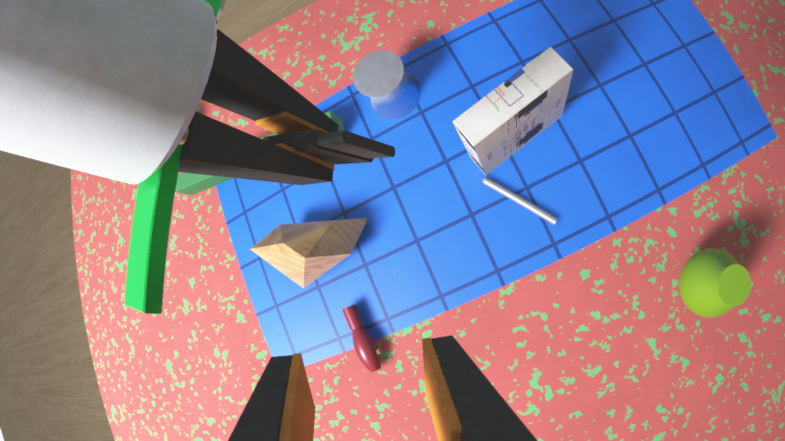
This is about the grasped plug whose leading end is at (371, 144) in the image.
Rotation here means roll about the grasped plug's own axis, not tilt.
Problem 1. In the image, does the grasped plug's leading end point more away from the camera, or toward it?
toward
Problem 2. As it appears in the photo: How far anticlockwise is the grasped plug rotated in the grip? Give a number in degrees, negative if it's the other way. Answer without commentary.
9
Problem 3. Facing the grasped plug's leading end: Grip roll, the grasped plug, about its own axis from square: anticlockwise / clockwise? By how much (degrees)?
9° anticlockwise
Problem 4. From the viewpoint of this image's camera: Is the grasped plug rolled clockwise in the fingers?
no
